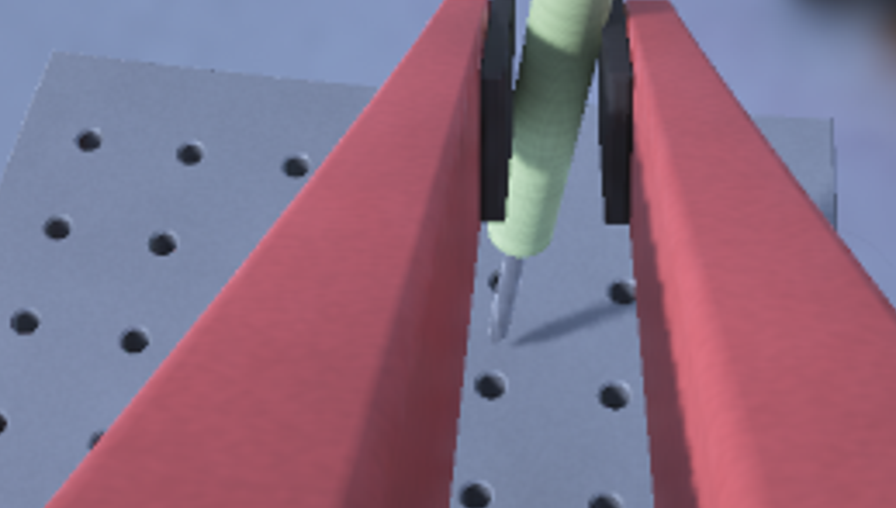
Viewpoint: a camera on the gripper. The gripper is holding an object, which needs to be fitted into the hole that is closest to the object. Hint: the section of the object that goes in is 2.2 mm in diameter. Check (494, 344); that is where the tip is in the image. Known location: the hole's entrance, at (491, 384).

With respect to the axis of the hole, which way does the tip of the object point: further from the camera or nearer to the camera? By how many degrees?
further, 0.8 deg
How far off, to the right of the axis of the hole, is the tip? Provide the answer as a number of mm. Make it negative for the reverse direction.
0.7
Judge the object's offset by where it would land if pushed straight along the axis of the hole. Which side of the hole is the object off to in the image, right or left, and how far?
Right, 0.7 mm
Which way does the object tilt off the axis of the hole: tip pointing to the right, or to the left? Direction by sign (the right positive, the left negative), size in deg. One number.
-7.5
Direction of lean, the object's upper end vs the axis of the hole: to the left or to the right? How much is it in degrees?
right, 7.5 deg
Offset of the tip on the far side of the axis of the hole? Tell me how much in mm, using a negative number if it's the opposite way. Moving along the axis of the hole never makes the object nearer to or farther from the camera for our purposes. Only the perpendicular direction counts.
4.4
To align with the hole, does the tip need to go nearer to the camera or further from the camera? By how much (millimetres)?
nearer, 4.4 mm
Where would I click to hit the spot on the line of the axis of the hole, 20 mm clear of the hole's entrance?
(485, 298)
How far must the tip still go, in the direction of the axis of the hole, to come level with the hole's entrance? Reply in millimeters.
1.6 mm
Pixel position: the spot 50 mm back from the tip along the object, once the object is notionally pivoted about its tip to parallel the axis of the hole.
(480, 76)
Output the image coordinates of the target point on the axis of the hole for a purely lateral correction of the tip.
(490, 378)
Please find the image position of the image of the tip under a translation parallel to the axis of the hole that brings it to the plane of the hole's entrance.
(494, 351)
